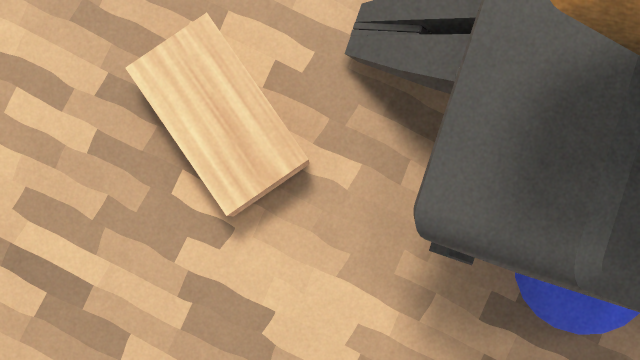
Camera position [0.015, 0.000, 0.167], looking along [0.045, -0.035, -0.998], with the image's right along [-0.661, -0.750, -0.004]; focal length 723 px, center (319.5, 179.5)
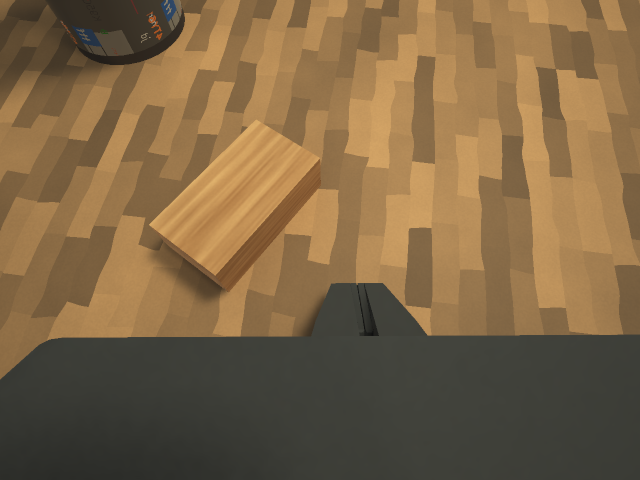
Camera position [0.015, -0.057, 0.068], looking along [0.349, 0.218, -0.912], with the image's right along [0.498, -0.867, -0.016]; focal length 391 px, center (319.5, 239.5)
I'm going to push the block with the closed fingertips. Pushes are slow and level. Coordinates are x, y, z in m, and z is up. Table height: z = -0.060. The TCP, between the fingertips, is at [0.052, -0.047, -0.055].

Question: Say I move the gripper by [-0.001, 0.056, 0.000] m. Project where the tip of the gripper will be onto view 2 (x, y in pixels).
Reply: [216, 219]

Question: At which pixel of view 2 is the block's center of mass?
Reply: [242, 203]

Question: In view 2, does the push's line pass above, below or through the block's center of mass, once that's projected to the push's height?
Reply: Below it

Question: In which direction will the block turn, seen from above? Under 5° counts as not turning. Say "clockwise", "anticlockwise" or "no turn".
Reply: clockwise

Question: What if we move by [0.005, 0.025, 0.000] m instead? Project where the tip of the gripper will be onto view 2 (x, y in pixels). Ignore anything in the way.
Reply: [297, 243]

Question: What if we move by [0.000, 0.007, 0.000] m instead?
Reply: [336, 280]

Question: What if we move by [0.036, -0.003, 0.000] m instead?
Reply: [412, 210]

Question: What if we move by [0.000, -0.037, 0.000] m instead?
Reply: [463, 348]
